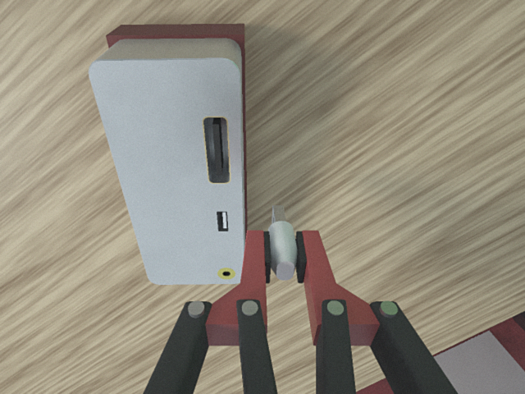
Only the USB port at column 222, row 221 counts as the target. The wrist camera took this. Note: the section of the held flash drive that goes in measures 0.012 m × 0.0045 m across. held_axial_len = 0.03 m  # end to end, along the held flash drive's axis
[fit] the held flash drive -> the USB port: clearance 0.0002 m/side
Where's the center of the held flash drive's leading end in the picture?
(277, 216)
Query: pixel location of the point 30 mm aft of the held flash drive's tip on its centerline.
(285, 270)
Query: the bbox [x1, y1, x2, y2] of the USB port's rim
[216, 211, 228, 231]
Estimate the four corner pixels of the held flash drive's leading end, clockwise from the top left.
(272, 204), (283, 204), (281, 227), (271, 227)
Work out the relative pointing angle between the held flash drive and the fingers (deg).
5°
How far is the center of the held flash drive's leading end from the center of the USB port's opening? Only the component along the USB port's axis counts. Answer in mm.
9 mm
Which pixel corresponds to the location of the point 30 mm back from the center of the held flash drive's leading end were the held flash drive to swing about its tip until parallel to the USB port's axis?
(283, 272)
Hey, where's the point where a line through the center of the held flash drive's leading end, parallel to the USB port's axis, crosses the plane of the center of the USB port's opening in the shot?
(275, 203)
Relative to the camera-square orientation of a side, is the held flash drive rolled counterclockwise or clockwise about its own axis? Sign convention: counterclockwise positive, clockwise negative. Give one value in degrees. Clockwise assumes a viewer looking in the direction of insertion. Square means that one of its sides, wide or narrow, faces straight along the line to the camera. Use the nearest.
-9
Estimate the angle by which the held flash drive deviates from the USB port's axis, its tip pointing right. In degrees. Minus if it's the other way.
-1
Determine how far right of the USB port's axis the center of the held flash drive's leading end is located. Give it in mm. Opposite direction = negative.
24
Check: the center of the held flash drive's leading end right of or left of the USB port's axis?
Right
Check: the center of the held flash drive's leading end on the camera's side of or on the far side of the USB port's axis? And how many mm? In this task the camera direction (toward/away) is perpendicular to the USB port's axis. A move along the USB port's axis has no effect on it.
Camera's side, 10 mm
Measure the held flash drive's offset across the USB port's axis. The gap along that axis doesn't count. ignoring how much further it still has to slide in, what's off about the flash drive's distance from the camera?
it's too close
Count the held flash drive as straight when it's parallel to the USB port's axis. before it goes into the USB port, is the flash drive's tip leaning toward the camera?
no
